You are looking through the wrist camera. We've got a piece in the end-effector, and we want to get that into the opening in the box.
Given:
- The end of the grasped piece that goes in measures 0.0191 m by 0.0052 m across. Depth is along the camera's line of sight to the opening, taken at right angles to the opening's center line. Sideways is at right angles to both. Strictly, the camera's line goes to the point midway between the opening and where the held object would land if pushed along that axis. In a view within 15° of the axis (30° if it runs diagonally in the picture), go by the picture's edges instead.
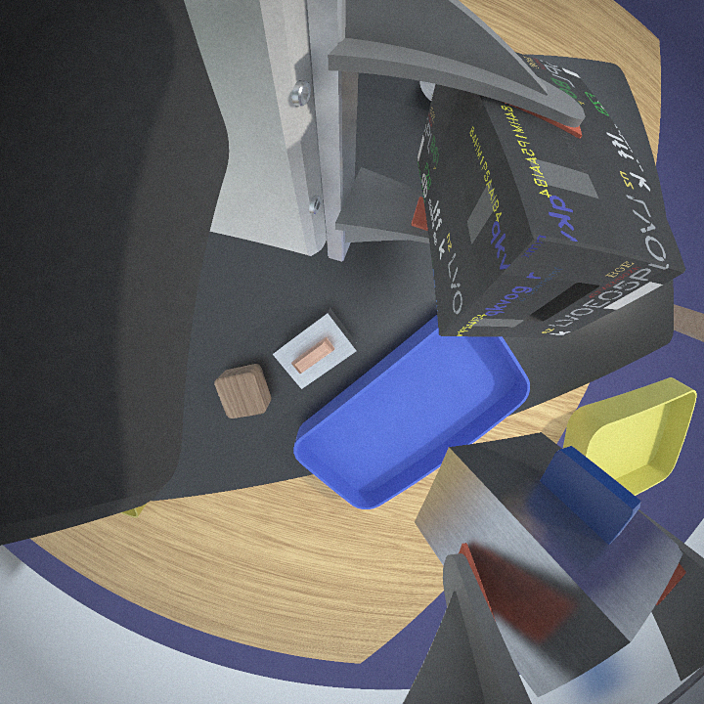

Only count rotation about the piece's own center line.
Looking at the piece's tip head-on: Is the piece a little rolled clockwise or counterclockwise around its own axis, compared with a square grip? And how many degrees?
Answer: Counterclockwise, 19.6°
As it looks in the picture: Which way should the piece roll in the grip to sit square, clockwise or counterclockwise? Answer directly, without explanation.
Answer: Clockwise
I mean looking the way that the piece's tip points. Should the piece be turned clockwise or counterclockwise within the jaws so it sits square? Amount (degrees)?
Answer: Counterclockwise, 19.6°
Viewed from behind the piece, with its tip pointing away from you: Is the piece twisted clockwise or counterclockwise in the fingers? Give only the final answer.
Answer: Clockwise
